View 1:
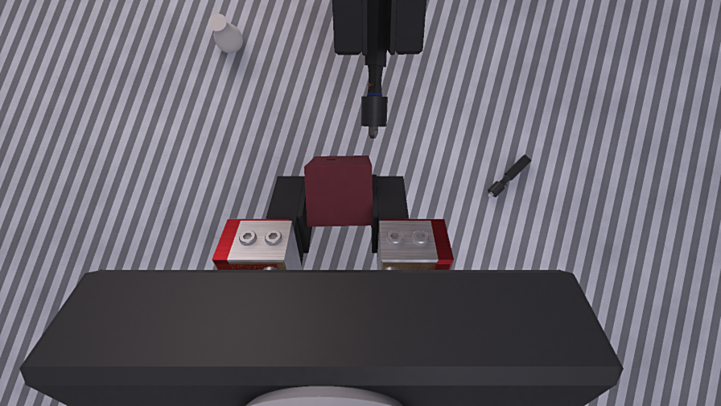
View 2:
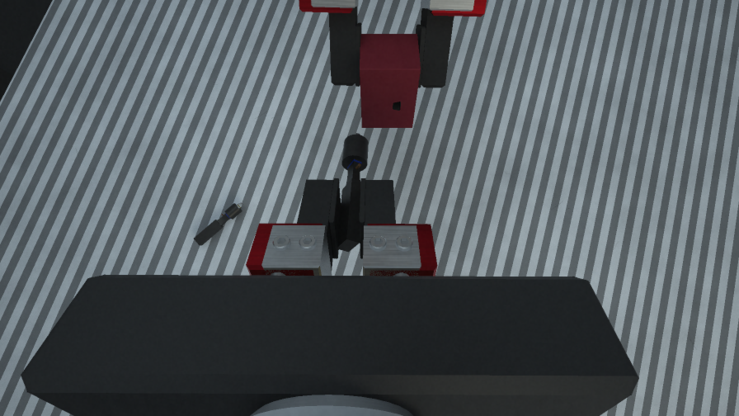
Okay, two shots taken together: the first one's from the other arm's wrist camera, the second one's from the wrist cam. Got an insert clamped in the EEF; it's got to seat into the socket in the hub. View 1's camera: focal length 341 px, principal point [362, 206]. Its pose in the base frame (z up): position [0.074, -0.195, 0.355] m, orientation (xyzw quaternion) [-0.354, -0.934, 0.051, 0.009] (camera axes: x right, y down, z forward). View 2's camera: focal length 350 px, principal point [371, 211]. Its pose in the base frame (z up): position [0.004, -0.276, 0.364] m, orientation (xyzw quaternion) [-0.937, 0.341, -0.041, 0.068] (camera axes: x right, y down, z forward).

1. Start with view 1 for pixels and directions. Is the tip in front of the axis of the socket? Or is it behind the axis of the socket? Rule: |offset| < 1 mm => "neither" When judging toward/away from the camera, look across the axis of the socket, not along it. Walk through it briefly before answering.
View 1: tip at [373, 138], socket at [331, 159]
View 2: tip at [357, 134], socket at [396, 106]
Let g be the gap along the axis, d the offset away from view 1's camera, and s the offset to the right in view 1
s ≈ 18.4 mm
In view 1 it looks 8.9 mm out along the axis: 0.99 g + 0.12 d - 0.01 s = 8.9
In view 2 it looks 11.6 mm out along the axis: 0.69 g + 0.72 d - 0.06 s = 11.6
Solving: g = 8.0 mm, d = 10.0 mm
Final answer: behind
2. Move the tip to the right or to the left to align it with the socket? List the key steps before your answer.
Tip at [373, 138], socket at [331, 159]
Gap along the axis ≈ 7.9 mm
Pushed straight in, it lands at [373, 156]
Its miss has a component of 42.2 px to the right
Scale that way ≈ 2.3 px/mm
Offset = 42.2 / 2.3 = 18.3 mm
Final answer: left
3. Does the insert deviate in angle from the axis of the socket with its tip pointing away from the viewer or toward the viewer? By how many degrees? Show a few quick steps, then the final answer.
If it were straight, the insert would be seen about 87° from end-on
It's seen about 84° from end-on
Its tail end leans 87 - 84 = 3° toward the viewer, so its tip points away from the viewer
Final answer: away, 3 degrees
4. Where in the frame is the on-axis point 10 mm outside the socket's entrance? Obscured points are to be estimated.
[330, 135]
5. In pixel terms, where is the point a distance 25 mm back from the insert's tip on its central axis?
[375, 78]
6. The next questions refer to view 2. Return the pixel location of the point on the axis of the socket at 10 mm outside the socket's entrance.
[397, 122]
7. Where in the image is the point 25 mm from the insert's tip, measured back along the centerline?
[353, 177]
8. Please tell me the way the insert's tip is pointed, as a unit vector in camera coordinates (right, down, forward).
[0.04, -0.85, 0.53]
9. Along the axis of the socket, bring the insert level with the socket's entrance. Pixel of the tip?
[357, 122]
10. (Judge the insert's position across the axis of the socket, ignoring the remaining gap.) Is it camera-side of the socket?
No.
